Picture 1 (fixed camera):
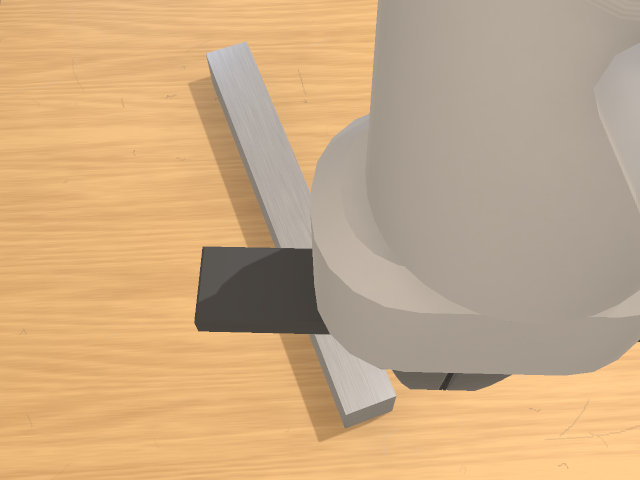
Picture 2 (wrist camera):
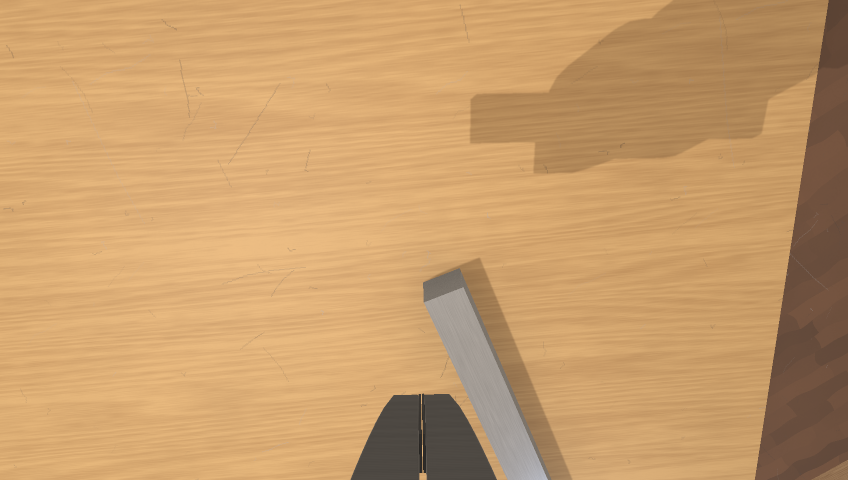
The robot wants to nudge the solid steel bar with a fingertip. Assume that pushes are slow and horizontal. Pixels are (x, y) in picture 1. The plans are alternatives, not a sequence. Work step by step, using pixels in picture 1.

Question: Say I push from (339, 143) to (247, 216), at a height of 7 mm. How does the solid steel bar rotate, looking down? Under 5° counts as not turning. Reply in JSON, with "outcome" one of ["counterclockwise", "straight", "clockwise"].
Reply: Center of mass: (291, 217)
Looking along the push, its line passes 16 mm right of the center of mass.
Pushing on the right turns it counterclockwise.
Answer: {"outcome": "counterclockwise"}

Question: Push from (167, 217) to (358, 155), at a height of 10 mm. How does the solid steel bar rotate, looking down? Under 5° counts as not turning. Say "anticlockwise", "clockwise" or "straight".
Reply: Center of mass: (291, 217)
Looking along the push, its line passes 22 mm left of the center of mass.
Pushing on the left turns it clockwise.
Answer: clockwise

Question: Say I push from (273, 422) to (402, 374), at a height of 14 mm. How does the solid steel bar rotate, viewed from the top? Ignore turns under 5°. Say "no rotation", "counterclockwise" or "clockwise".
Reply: Center of mass: (291, 217)
Looking along the push, its line passes 87 mm right of the center of mass.
Pushing on the right turns it counterclockwise.
Answer: counterclockwise

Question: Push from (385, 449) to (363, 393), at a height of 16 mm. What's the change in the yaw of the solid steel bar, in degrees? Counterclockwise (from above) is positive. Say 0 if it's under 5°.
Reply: Center of mass: (291, 217)
The line of the push goes through the center of mass.
That leaves almost no lever to turn it.
Answer: 0

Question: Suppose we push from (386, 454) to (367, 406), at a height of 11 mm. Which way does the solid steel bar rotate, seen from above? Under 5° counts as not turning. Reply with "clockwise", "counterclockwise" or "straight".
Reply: Center of mass: (291, 217)
The line of the push goes through the center of mass.
That leaves almost no lever to turn it.
Answer: straight
